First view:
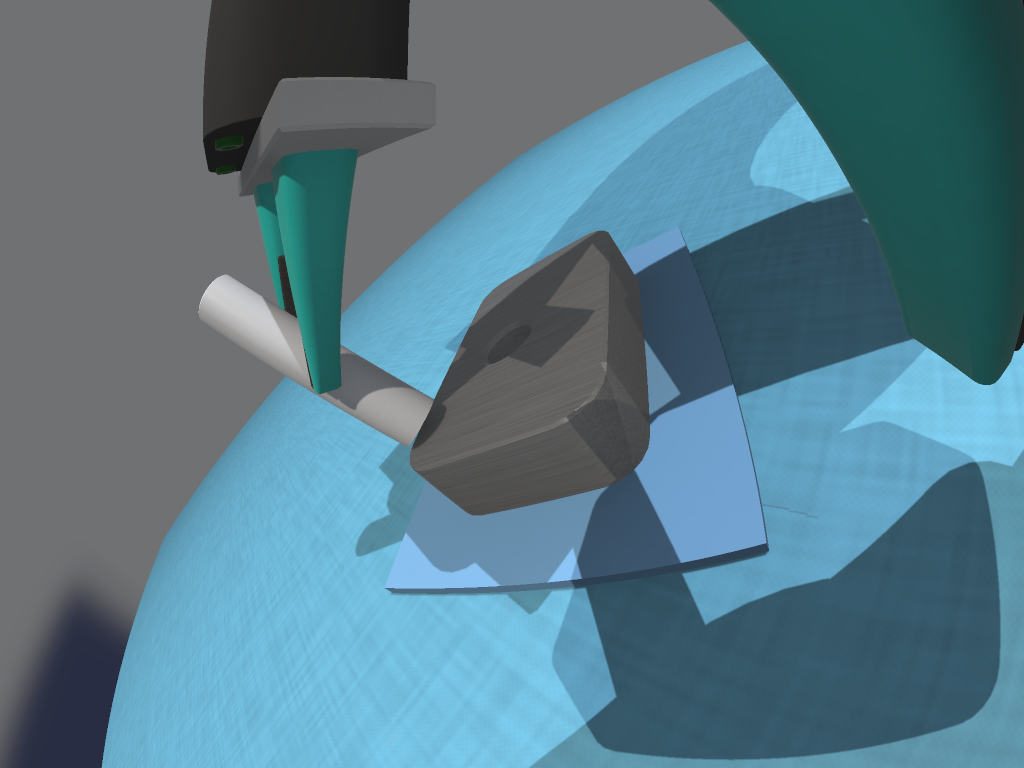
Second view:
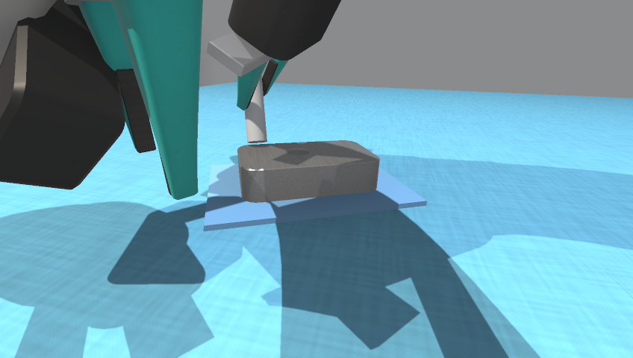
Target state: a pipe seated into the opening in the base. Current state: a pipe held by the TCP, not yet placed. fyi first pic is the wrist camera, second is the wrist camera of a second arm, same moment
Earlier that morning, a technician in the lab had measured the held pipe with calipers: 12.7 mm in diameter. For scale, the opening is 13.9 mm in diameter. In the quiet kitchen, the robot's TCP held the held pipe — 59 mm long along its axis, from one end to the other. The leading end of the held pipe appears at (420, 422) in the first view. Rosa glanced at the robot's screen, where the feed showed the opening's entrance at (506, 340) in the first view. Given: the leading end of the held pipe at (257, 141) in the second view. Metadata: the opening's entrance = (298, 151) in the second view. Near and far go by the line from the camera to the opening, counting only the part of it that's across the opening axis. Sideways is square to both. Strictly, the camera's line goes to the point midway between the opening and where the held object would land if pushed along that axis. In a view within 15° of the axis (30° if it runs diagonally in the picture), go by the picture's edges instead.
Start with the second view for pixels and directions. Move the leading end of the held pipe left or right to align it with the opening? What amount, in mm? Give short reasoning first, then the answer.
Tip at (257, 141), opening at (298, 151)
Gap along the axis ≈ 2.4 mm
Pushed straight in, it lands at (257, 145)
Its miss has a component of 40.8 px left
Scale that way ≈ 1.59 px/mm
Offset = 40.8 / 1.59 = 25.7 mm
So: 25.7 mm right
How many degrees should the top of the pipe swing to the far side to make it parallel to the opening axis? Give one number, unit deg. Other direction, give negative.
-21
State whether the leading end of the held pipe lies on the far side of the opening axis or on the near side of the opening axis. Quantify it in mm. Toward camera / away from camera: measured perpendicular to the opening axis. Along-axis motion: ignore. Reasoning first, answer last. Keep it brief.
The second view: tip at (257, 141), opening at (298, 151)
The first view: tip at (420, 422), opening at (506, 340)
Let g be the gap along the axis, d the offset away from the second view's camera, and s the offset to the right in the second view
s ≈ -25.6 mm
In the second view it looks 5.7 mm out along the axis: 0.96 g + 0.28 d + 0.02 s = 5.7
In the first view it looks -27.1 mm across the axis (right is positive): -0.76 d + 0.65 s = -27.1
Solving: g = 2.5 mm, d = 13.8 mm
So: 13.8 mm to the far side
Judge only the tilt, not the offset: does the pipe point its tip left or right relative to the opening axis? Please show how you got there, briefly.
Tip at (257, 141)
20 mm back along its center line: (254, 110)
If it were straight, that would be at (255, 110)
The difference has a component of 1.9 px left
At about 1.61 px/mm, that's 1.9 / 1.61 = 1.2 mm
Its top leans asin(1.2 / 20) = 3° that way, so its tip points right
So: Right
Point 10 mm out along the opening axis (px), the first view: (481, 311)
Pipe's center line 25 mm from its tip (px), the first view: (326, 368)
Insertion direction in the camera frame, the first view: [0.59, 0.67, 0.45]
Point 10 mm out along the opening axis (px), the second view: (298, 135)
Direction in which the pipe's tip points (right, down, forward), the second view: [0.08, 1.00, 0.02]
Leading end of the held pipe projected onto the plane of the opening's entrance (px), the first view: (427, 429)
